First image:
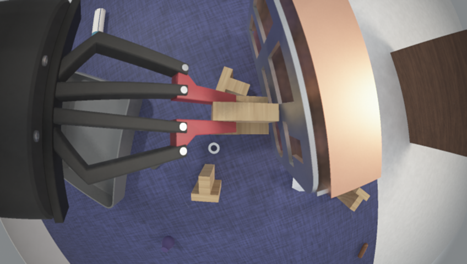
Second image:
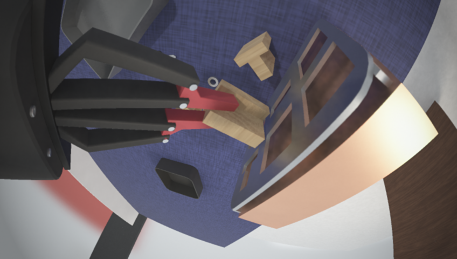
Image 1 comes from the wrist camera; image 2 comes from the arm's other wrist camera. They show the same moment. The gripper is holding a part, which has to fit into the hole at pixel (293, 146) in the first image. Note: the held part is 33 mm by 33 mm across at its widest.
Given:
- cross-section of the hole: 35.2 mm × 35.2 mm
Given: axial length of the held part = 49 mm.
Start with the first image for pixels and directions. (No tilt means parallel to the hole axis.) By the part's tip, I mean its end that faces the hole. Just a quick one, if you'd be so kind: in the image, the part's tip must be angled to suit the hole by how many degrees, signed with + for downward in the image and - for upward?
-12°
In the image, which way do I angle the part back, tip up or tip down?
Tip up
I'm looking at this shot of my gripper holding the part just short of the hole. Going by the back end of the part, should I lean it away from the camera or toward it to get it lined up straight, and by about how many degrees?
Away from the camera, 12°
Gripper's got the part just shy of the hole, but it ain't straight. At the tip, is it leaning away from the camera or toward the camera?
Away
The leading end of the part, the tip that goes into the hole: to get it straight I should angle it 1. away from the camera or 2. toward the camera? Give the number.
2
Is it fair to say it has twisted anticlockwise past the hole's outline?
Yes
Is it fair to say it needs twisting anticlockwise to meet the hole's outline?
No
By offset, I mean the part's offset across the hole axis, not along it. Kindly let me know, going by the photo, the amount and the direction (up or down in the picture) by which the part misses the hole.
Up, 28 mm
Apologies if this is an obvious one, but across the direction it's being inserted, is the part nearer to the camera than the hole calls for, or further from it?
further
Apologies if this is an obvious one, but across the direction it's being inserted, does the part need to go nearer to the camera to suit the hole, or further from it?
nearer
